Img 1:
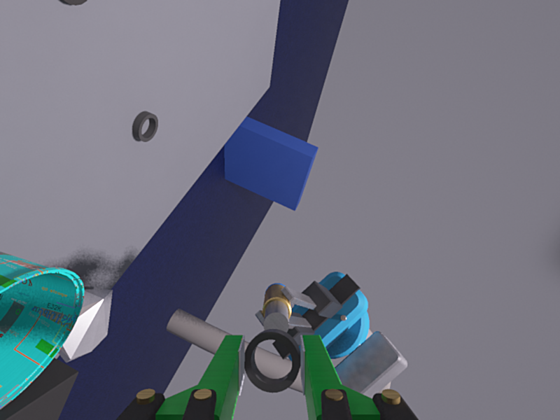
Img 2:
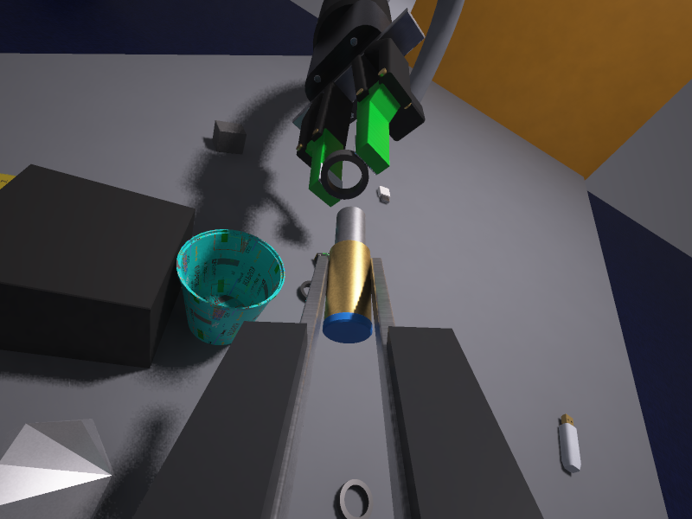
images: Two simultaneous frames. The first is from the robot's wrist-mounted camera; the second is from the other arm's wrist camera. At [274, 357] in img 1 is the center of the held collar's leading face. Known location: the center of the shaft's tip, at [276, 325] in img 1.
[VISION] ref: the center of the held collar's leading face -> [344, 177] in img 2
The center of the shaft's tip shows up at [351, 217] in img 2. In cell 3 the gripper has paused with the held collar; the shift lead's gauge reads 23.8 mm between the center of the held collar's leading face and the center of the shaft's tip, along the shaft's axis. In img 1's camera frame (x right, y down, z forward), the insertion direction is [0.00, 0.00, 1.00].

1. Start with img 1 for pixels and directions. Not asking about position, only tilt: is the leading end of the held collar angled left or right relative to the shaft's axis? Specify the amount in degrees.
10.0° right
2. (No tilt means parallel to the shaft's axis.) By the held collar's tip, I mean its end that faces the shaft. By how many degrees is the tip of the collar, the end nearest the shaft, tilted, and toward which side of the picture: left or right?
10.0° to the right
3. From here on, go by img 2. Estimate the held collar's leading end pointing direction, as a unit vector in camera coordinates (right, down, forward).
[-0.02, 0.60, -0.80]
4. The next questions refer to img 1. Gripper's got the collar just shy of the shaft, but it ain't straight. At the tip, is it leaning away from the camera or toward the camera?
Away
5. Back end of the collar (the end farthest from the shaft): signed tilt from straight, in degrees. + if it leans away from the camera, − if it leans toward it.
-9.0°
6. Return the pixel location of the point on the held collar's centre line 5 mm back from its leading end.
[271, 360]
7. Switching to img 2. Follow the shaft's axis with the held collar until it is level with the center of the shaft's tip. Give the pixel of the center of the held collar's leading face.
[342, 211]
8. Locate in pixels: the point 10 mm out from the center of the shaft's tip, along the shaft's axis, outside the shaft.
[351, 202]
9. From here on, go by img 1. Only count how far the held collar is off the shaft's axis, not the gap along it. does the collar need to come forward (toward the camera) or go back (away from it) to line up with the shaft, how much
forward, 5.0 mm
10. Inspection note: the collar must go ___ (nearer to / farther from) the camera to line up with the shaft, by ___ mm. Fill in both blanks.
Nearer to, 5.0 mm
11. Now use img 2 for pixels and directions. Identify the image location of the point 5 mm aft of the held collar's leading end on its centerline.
[344, 173]
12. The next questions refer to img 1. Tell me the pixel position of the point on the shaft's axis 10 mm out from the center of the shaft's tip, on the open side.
[275, 333]
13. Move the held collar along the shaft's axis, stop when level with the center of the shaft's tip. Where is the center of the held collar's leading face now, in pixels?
[275, 335]
